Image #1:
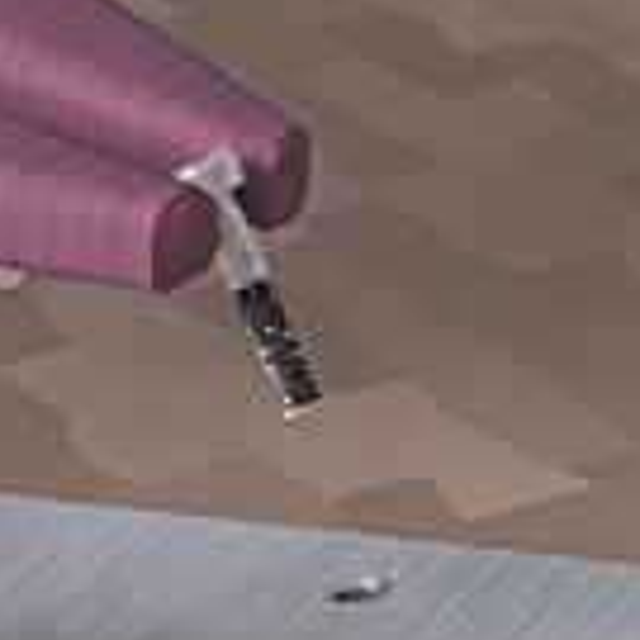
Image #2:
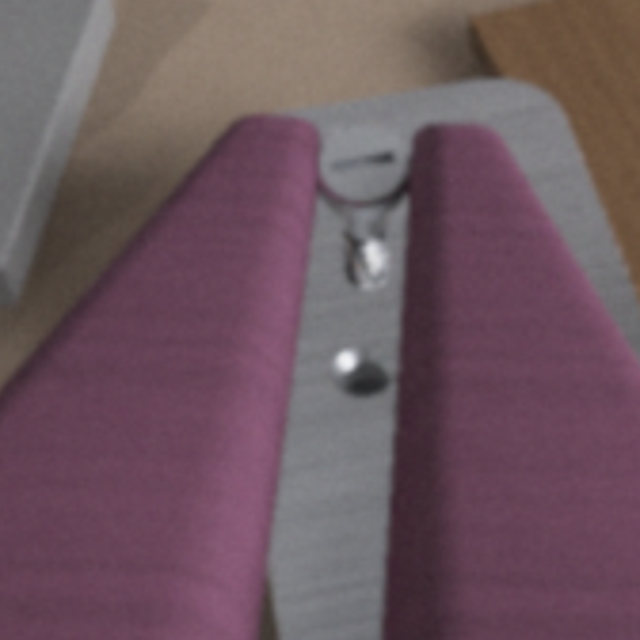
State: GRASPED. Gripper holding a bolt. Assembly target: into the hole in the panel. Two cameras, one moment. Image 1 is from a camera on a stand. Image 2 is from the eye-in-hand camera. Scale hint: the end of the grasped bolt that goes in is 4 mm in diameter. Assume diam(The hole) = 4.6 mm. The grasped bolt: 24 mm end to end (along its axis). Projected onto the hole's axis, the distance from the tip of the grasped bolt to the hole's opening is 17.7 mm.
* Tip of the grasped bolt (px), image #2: (366, 271)
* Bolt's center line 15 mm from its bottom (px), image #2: (364, 207)

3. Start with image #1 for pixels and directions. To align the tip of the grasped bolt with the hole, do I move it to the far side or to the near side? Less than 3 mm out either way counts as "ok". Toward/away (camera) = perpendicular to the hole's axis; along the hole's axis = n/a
ok

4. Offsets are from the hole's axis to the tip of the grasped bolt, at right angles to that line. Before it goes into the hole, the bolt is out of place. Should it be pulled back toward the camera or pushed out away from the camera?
Pulled back
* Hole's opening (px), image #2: (364, 372)

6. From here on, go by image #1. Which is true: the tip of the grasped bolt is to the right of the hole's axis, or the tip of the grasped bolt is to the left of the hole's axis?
Left
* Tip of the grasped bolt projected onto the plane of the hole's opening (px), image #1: (315, 588)
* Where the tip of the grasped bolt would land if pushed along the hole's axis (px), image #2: (378, 398)
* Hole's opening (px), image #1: (356, 588)
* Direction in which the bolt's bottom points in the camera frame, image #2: [-0.05, 0.43, 0.90]
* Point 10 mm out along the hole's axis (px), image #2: (356, 302)
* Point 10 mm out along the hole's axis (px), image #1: (350, 486)
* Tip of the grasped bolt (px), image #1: (305, 406)
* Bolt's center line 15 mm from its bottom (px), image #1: (238, 257)

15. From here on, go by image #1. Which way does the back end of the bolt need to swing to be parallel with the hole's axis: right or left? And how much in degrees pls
21° right

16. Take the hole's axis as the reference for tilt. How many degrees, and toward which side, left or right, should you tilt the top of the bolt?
21 degrees, right

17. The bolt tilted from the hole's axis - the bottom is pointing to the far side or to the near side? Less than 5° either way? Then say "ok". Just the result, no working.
Near side

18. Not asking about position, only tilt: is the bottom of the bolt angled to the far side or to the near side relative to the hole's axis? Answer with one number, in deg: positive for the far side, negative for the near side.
-12

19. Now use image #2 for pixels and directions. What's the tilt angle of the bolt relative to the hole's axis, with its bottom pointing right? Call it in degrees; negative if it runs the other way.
-1

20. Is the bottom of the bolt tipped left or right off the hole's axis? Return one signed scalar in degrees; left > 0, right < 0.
+1
